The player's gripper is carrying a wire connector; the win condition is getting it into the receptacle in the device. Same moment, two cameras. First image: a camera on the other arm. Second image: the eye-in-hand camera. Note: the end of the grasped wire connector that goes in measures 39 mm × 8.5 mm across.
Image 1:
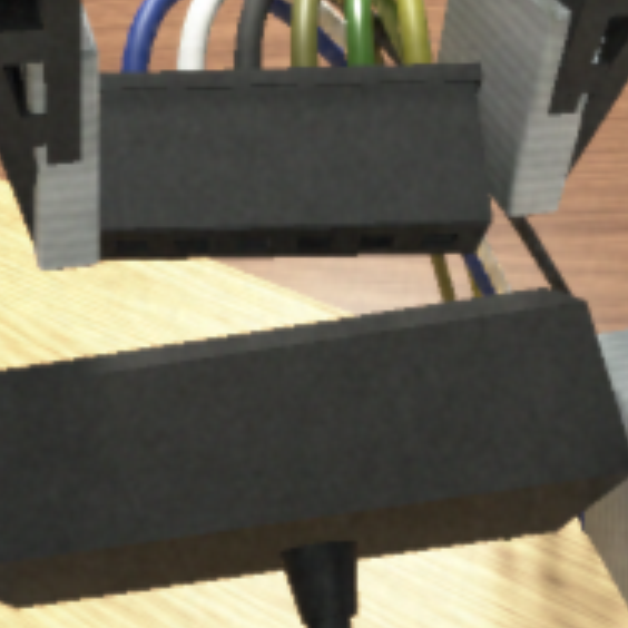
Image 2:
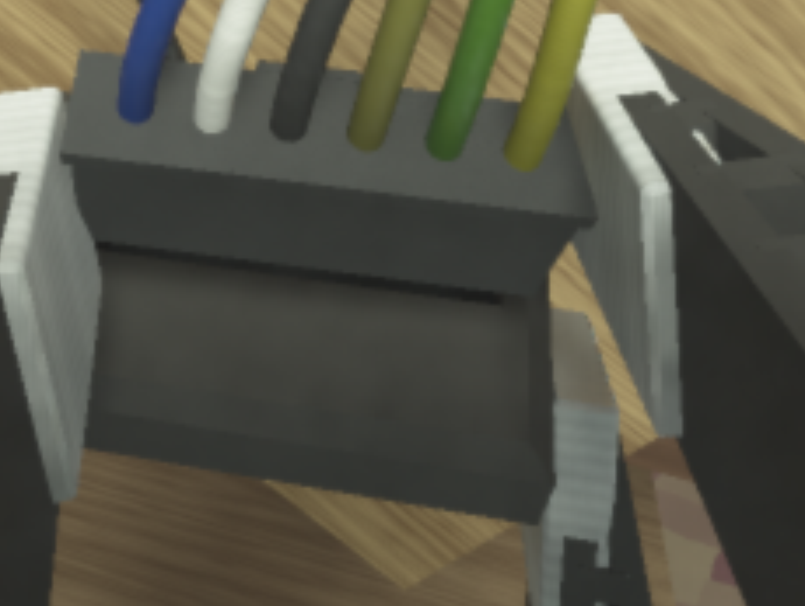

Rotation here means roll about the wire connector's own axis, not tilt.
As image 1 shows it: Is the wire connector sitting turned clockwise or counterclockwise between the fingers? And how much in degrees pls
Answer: counterclockwise, 10.5°
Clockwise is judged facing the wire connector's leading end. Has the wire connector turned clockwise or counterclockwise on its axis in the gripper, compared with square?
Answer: counterclockwise
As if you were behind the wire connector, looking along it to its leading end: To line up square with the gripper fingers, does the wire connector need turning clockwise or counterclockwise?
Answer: counterclockwise
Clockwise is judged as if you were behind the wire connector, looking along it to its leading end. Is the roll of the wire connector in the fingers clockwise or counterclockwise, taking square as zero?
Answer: clockwise
